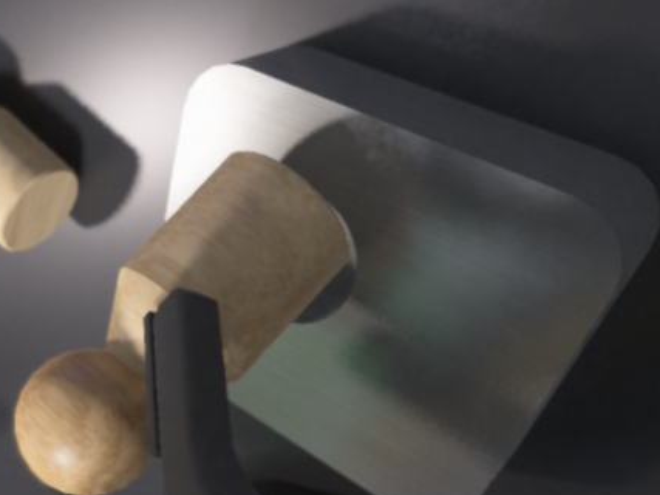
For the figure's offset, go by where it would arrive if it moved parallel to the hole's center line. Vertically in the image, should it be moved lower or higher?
Lower
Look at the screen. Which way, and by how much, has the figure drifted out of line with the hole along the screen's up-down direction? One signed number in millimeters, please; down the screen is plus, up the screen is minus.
-5 mm
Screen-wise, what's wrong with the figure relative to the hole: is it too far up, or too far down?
It's too far up on the screen.
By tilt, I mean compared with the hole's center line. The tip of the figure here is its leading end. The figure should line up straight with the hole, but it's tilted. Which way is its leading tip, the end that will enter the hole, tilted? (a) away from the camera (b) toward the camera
b
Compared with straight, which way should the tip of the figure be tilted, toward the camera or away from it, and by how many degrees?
Away from the camera, 31°
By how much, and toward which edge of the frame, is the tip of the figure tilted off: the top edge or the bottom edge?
17° toward the top edge
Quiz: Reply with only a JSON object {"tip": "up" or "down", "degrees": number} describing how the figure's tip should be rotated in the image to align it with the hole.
{"tip": "down", "degrees": 17}
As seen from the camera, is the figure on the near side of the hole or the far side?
near
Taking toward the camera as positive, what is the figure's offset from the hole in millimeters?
7 mm
